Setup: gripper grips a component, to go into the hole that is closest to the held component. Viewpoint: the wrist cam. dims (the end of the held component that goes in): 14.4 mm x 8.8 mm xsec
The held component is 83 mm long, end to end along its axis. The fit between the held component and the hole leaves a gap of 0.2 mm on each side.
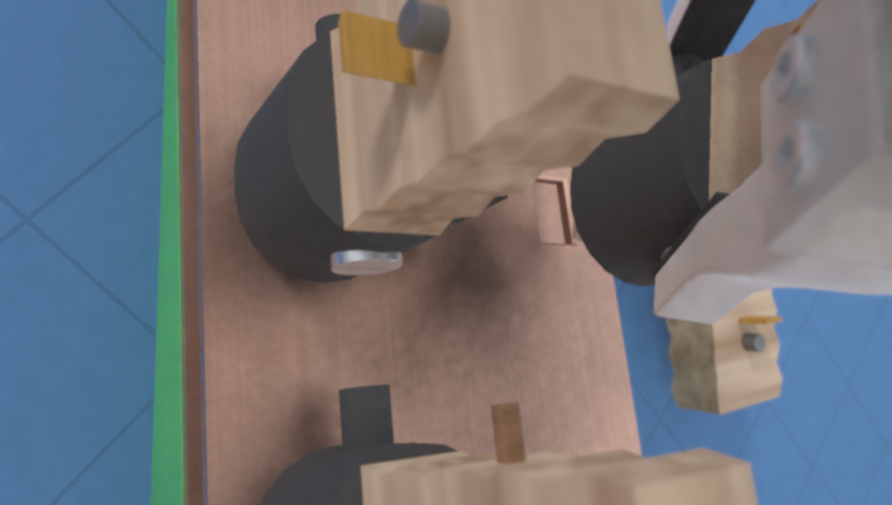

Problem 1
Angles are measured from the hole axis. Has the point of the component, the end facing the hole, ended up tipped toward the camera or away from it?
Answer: Away from it
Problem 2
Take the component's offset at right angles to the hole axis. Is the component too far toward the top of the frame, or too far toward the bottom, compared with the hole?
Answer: Too far toward the bottom
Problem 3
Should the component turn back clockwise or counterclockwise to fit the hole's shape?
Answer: counterclockwise
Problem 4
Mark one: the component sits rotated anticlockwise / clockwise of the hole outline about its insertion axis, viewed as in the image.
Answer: clockwise
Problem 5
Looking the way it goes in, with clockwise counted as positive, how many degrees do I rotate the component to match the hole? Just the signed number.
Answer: -17.6
